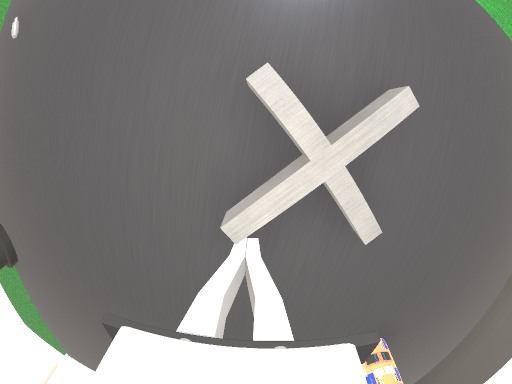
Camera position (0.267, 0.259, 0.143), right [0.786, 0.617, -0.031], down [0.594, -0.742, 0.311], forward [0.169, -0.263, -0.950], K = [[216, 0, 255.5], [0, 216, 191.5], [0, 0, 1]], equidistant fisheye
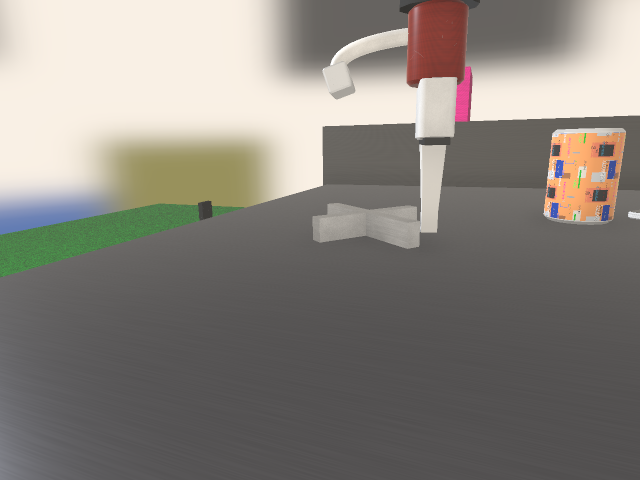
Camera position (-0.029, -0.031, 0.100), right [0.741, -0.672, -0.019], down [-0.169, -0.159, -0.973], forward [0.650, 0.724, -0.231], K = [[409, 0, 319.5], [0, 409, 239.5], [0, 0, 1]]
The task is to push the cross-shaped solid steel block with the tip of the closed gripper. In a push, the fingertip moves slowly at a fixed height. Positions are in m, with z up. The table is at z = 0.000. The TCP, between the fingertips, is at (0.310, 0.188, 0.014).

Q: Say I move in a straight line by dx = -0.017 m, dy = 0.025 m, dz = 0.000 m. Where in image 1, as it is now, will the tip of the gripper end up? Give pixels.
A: (249, 206)

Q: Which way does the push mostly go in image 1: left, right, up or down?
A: up

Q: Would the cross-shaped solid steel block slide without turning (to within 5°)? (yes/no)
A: no

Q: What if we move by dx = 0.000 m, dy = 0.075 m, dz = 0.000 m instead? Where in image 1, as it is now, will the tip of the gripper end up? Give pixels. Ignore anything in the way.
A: (321, 164)

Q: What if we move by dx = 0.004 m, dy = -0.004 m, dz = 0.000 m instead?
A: (248, 253)

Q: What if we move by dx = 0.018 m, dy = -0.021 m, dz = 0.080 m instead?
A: (241, 372)

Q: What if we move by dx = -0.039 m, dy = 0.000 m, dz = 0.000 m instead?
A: (201, 214)
